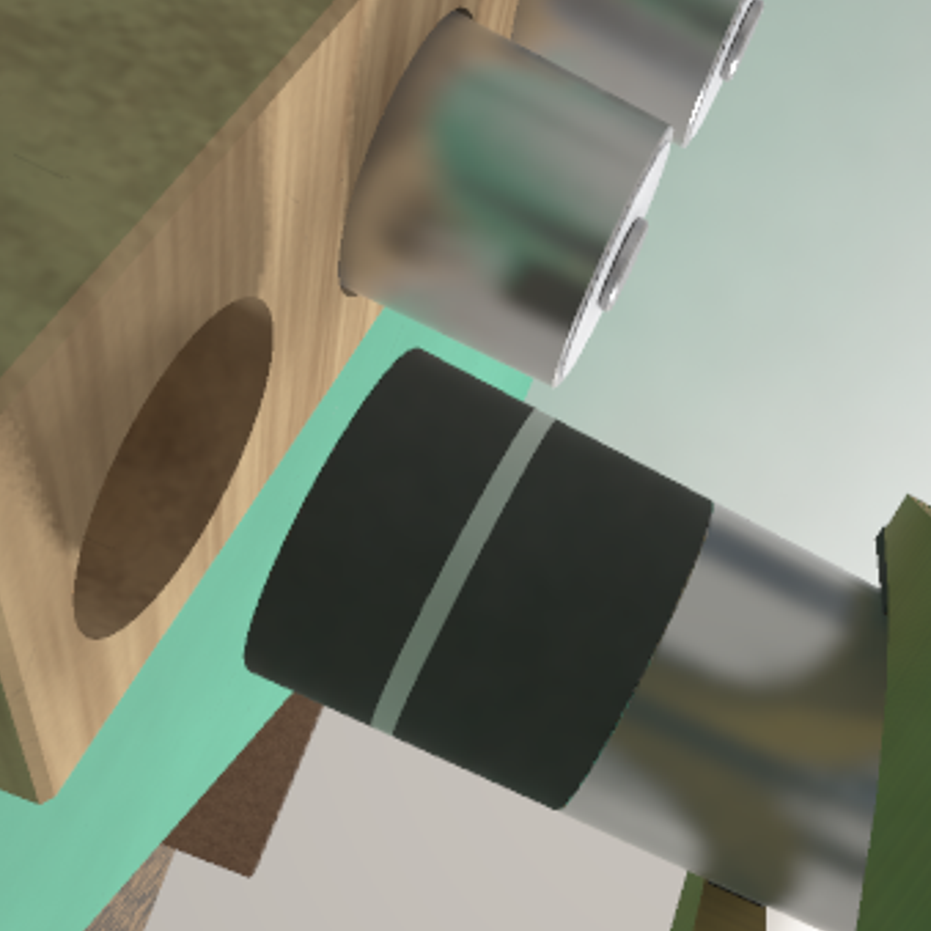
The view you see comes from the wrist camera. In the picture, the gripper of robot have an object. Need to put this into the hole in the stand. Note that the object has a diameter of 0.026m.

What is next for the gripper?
Tilt the object's rear end 2° up in the image, pivoting on its leading end. Shift the object 2 mm down in the image and 3 mm farther from the camera. Then slide it straight in.
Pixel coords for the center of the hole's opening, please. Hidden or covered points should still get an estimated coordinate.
(181, 468)
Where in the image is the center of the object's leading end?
(333, 506)
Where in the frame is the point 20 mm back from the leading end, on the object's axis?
(586, 629)
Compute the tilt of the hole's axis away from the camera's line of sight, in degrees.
74
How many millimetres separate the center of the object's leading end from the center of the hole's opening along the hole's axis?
11 mm
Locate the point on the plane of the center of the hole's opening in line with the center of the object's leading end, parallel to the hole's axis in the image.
(181, 438)
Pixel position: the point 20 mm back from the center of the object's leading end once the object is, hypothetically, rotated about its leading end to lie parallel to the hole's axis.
(590, 621)
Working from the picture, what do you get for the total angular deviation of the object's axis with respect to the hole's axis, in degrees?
3
